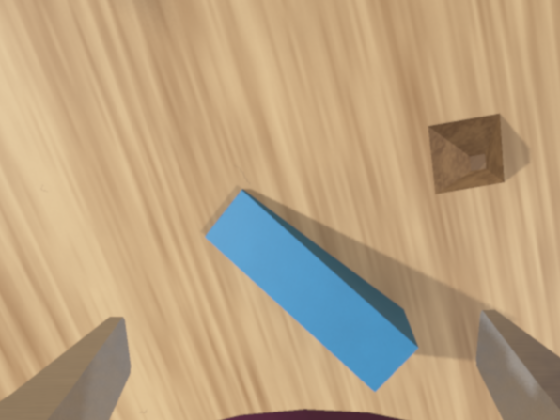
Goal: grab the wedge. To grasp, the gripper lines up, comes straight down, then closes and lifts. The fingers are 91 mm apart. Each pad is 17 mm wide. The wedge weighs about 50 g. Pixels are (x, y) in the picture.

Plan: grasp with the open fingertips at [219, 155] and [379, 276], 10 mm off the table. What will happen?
A finger hits the wedge on the way in.
